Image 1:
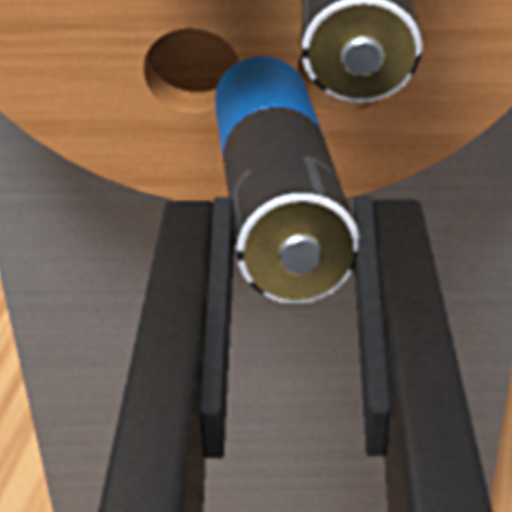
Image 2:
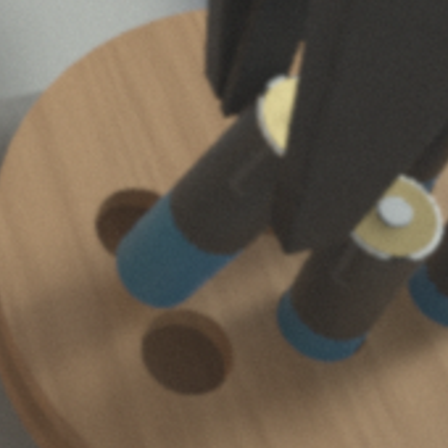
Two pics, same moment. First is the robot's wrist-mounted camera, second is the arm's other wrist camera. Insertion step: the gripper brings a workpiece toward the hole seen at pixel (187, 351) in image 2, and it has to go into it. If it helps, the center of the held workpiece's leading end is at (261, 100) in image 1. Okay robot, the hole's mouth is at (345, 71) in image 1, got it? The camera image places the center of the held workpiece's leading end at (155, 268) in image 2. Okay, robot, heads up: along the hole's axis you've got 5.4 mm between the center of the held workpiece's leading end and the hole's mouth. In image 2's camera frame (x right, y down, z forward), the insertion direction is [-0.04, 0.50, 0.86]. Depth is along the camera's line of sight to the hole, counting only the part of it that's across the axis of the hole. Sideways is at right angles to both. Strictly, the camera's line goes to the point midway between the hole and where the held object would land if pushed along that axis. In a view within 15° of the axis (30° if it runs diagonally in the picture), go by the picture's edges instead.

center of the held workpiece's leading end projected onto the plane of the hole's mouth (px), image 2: (149, 283)
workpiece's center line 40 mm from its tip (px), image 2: (272, 156)
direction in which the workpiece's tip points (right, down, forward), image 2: [-0.27, 0.44, 0.86]

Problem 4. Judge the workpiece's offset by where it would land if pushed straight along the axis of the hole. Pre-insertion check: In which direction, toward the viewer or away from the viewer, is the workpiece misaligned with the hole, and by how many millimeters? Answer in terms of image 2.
Away from the viewer, 8.7 mm

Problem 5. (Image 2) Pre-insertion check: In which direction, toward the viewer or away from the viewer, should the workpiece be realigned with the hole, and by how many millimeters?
Toward the viewer, 8.7 mm
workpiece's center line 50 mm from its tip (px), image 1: (299, 251)
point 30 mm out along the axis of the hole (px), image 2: (228, 268)
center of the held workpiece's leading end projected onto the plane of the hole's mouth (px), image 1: (261, 81)

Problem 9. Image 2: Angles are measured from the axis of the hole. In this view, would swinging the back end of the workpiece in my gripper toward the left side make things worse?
No

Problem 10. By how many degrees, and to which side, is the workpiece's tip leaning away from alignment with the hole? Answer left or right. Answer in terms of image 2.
13 degrees, left
